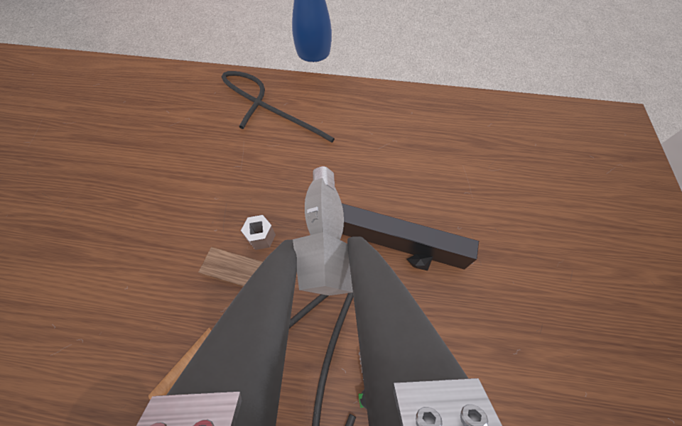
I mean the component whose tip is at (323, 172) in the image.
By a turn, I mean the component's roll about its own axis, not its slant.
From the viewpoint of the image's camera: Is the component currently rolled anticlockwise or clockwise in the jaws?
Anticlockwise
